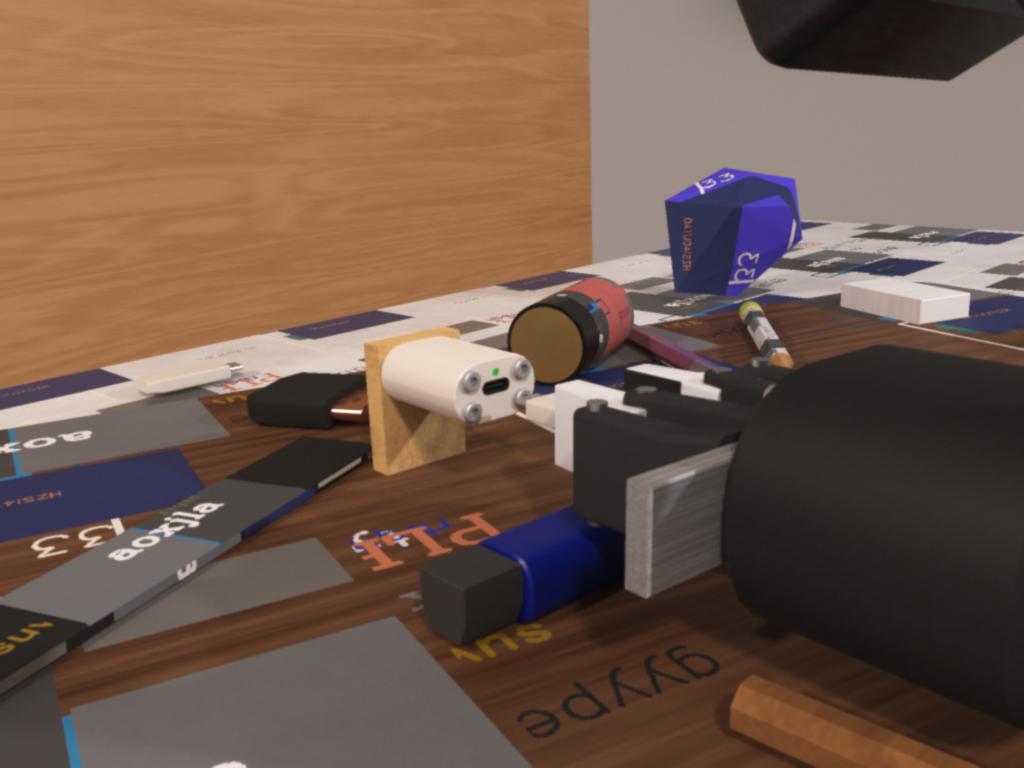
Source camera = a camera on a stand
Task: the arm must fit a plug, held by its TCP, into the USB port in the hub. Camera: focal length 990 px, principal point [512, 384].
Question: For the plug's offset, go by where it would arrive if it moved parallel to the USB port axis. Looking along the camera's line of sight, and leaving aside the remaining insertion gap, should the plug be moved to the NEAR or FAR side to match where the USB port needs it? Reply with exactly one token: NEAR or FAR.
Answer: NEAR
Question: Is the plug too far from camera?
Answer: Yes
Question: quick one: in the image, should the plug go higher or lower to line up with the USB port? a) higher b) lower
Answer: a
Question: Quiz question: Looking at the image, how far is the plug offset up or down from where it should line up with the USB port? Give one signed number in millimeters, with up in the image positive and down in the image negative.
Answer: -1.1 mm
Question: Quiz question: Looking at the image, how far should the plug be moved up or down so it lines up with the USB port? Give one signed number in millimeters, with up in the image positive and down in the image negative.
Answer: +1.1 mm
